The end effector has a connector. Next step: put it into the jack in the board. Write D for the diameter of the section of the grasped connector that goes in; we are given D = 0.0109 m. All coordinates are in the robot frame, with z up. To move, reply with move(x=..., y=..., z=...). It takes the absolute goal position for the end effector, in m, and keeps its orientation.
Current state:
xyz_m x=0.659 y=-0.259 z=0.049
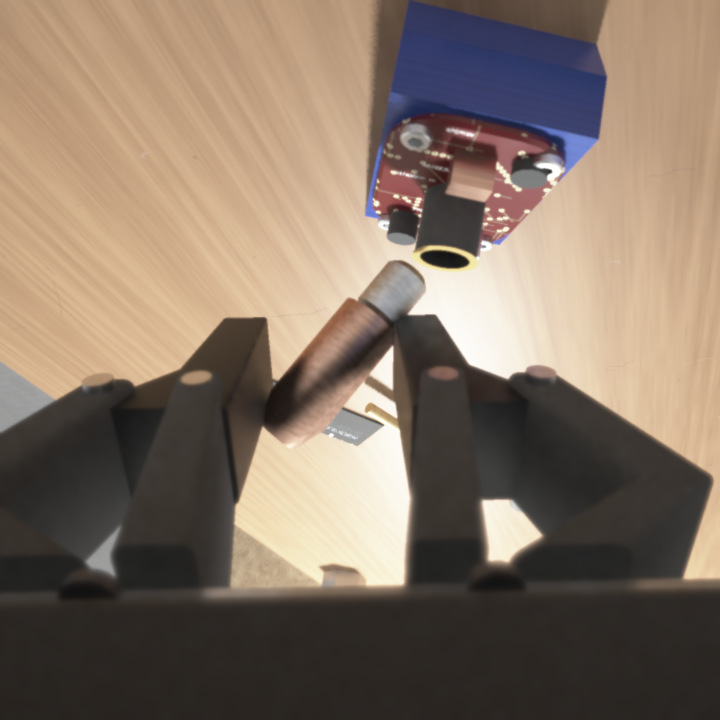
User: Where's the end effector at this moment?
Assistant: x=0.659 y=-0.259 z=0.049

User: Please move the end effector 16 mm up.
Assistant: move(x=0.659, y=-0.259, z=0.065)
